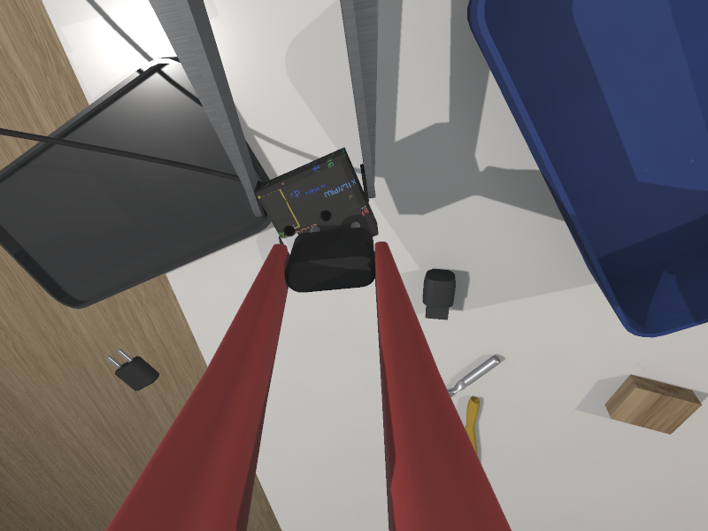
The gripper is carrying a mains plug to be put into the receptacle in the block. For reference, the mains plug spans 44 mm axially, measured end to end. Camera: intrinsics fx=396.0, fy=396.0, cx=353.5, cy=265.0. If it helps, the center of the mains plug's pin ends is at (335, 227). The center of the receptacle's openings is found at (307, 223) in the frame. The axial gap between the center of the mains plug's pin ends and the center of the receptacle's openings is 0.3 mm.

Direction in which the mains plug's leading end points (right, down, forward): [0.01, -0.50, 0.87]
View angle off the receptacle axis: 23°
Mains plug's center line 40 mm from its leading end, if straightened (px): (330, 267)
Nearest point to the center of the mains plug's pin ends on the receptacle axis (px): (307, 223)
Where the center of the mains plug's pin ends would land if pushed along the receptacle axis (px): (335, 227)
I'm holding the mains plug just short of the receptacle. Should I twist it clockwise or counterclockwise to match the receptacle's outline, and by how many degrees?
Counterclockwise, 17 degrees.
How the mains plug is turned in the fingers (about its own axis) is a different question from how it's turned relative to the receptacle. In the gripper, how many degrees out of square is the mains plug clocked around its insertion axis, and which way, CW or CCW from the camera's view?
5° CCW
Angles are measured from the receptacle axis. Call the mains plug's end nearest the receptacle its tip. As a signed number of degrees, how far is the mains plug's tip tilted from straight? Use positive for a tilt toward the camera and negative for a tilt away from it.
+2°
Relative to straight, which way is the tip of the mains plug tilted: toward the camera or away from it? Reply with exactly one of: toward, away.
toward
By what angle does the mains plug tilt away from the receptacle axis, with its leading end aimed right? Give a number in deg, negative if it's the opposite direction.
-1
